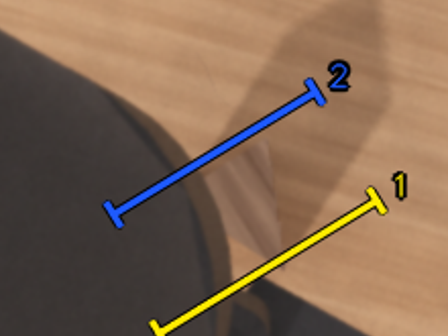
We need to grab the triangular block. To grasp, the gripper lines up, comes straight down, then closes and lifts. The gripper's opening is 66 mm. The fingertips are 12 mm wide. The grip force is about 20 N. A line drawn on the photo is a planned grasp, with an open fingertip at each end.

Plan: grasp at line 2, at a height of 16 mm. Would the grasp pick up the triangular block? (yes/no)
yes
